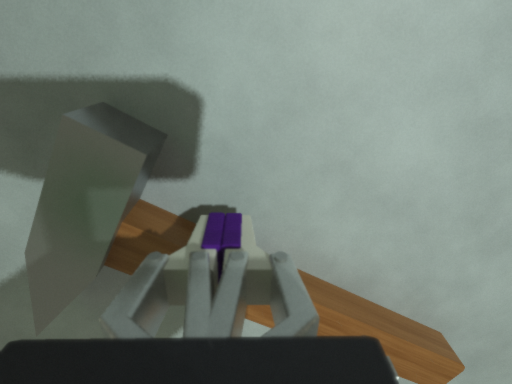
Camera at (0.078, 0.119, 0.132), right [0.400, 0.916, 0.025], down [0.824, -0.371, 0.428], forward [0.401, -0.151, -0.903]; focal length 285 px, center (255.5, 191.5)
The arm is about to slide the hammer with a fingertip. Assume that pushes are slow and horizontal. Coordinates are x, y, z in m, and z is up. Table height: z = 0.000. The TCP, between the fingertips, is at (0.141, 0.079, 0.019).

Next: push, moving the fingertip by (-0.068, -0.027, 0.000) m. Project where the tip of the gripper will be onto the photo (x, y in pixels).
(85, 119)

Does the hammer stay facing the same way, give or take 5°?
No.

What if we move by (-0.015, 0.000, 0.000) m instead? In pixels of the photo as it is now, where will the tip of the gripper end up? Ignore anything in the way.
(211, 205)
